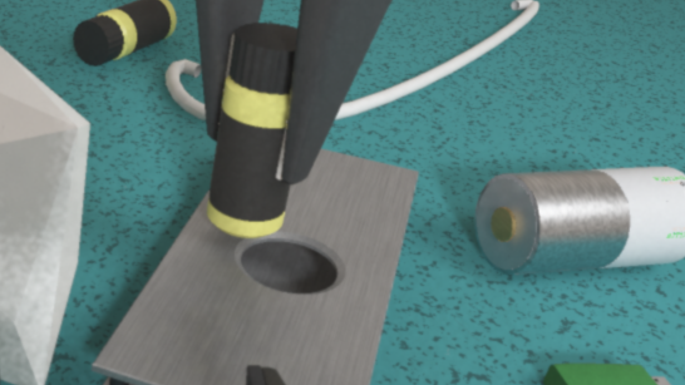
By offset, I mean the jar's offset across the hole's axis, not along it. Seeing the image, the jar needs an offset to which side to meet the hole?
The right
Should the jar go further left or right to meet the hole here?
right
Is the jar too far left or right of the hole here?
left
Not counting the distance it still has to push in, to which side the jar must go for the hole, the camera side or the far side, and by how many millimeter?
To the camera side, 10.0 mm.
